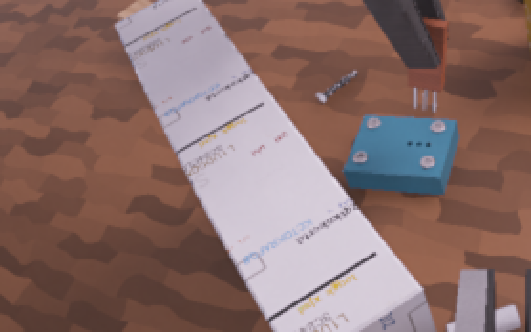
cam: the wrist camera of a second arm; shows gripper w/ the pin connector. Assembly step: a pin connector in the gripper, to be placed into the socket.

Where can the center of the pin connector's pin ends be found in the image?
[424, 108]

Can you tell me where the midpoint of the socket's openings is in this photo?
[418, 144]

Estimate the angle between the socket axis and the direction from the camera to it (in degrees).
44°

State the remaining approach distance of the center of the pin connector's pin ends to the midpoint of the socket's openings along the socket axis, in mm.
19.4 mm

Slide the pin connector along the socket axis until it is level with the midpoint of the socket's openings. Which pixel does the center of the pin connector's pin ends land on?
[433, 147]

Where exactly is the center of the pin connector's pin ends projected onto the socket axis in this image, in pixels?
[409, 105]

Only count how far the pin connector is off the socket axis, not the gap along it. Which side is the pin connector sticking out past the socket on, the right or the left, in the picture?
right

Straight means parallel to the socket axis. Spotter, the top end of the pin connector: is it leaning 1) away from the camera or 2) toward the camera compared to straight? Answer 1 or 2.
1

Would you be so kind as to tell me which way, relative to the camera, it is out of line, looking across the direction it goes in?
Toward the camera

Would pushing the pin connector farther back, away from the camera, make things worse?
No

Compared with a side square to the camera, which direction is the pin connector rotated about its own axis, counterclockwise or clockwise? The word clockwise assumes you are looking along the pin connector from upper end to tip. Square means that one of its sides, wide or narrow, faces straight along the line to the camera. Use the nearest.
clockwise

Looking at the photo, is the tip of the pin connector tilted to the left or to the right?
To the left.
